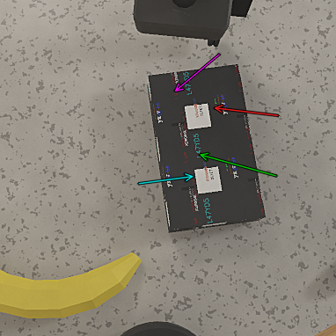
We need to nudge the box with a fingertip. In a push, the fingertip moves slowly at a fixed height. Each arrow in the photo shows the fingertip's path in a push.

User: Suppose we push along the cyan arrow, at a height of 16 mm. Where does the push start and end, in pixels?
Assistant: From [138, 183] to [192, 176]

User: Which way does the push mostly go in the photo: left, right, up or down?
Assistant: right

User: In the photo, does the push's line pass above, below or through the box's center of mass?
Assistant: Below it

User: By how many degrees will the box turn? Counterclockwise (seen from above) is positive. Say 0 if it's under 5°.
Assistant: 14
